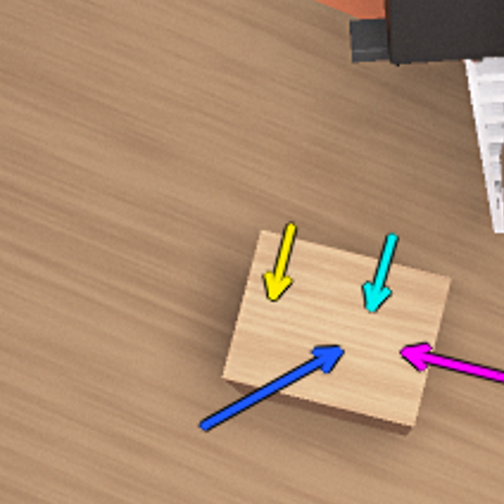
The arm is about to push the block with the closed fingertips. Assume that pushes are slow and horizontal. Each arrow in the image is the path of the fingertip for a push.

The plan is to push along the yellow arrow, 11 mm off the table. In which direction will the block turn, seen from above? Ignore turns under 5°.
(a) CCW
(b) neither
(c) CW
a

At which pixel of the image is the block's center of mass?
(338, 340)

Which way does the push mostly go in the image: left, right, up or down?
down
